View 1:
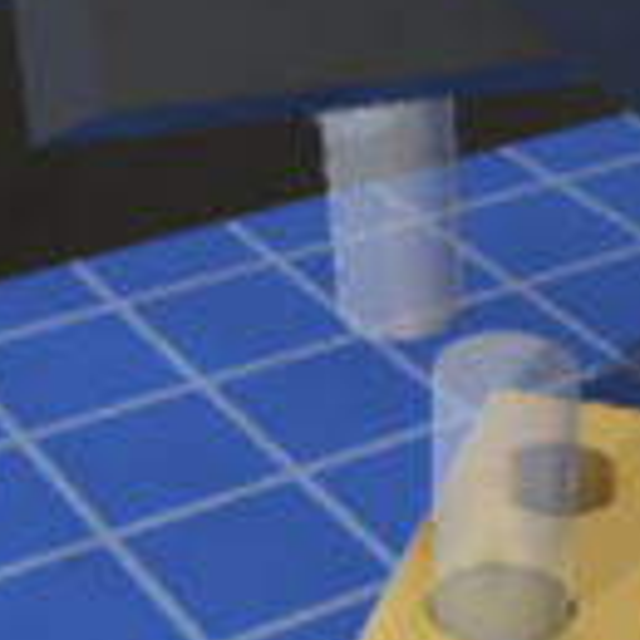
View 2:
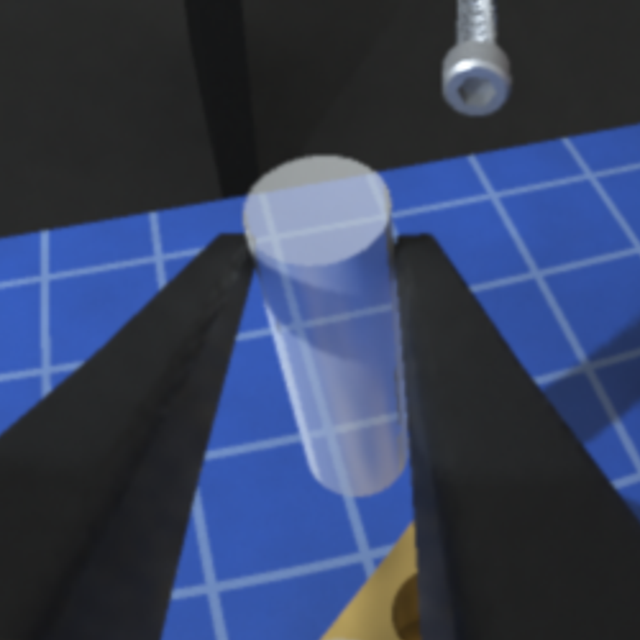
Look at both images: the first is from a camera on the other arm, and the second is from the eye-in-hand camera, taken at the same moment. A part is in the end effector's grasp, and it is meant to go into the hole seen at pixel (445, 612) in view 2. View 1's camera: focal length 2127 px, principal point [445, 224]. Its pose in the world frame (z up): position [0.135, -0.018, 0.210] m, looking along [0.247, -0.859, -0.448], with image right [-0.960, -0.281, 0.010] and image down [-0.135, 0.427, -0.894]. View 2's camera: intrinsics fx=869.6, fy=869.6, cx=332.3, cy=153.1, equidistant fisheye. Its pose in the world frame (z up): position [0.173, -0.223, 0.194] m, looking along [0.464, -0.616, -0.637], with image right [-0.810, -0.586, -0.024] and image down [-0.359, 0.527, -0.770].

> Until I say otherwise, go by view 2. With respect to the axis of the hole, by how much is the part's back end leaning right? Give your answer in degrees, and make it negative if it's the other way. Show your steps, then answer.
Bottom at [358, 453]
50 mm back along its center line: [331, 294]
If it were straight, that would be at [357, 275]
The difference has a component of 23.6 px left
At about 7.0 px/mm, that's 23.6 / 7.0 = 3.4 mm
Its back end leans asin(3.4 / 50) = 4° that way, so its bottom points right
Final answer: -4
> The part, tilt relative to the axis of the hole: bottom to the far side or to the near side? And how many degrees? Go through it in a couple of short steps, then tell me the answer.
If it were straight, the part would be seen about 31° from end-on
It's seen about 27° from end-on
Its back end leans 31 - 27 = 4° to the near side, so its bottom points to the far side
Final answer: far side, 4°
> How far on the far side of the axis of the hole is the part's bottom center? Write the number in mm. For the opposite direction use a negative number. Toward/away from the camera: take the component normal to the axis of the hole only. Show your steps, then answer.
View 2: bottom at [358, 453], hole at [445, 612]
View 1: bottom at [400, 310], hole at [557, 478]
Let g be the gap along the axis, d the offset away from view 2's camera, and s the offset to the right in view 2
s ≈ -19.2 mm
In view 2 it looks 25.5 mm out along the axis: 0.35 g + 0.92 d + 0.15 s = 25.5
In view 1 it looks 24.5 mm out along the axis: 0.84 g + 0.53 d + 0.15 s = 24.5
Solving: g = 17.3 mm, d = 24.3 mm
Final answer: 24.3
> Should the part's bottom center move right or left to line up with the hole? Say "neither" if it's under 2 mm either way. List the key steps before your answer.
Bottom at [358, 453], hole at [445, 612]
Gap along the axis ≈ 17.6 mm
Pushed straight in, it lands at [358, 496]
Its miss has a component of 98.6 px left
Scale that way ≈ 5.13 px/mm
Offset = 98.6 / 5.13 = 19.2 mm
Final answer: right
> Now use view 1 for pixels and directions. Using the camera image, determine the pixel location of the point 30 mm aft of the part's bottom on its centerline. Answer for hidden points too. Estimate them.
[390, 140]
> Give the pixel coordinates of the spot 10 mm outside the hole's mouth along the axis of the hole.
[559, 421]
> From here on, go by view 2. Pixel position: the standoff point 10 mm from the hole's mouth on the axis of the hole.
[450, 594]
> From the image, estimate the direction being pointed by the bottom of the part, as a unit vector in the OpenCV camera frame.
[0.10, 0.72, 0.68]
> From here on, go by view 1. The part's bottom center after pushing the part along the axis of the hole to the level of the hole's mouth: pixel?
[400, 408]
